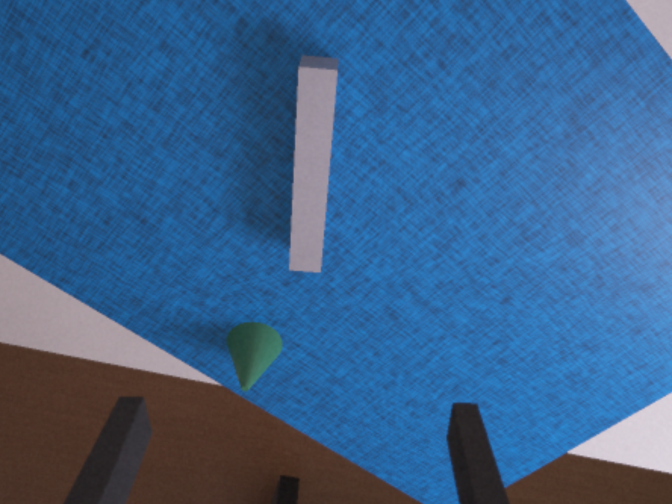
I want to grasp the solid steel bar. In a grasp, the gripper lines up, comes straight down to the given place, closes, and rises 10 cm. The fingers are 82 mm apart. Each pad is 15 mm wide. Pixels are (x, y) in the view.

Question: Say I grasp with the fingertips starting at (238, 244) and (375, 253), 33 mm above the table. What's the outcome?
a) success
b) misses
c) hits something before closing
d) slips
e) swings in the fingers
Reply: b
